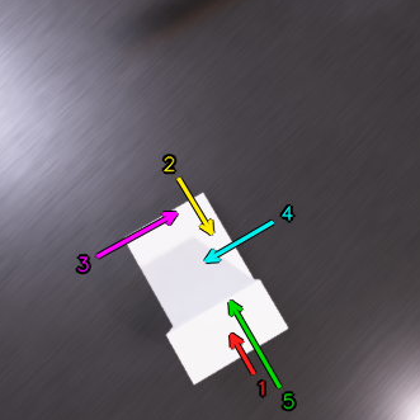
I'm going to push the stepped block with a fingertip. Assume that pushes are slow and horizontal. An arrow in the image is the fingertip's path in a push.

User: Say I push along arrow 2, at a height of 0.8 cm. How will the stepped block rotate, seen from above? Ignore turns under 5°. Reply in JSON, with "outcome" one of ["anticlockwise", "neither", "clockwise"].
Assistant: {"outcome": "clockwise"}

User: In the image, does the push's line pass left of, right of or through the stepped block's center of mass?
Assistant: Right of it

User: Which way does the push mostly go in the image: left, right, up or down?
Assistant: down
